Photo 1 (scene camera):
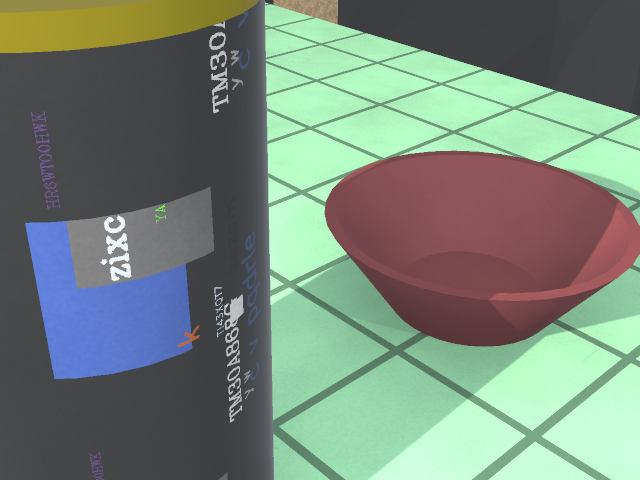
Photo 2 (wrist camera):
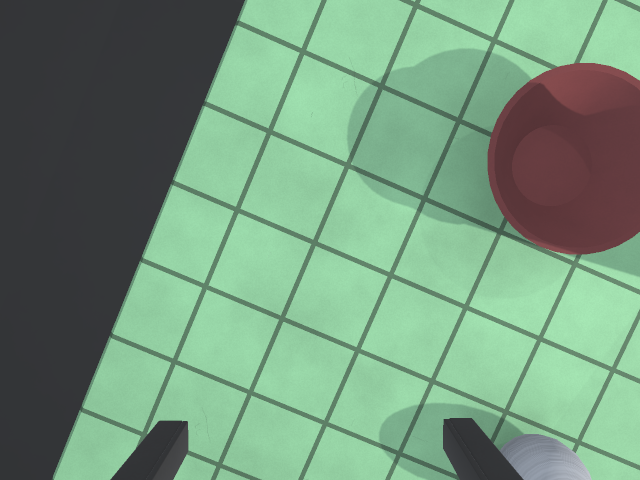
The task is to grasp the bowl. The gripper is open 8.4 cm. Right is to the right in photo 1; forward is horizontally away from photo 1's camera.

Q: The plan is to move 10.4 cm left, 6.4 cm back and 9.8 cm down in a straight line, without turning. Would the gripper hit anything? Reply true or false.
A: true
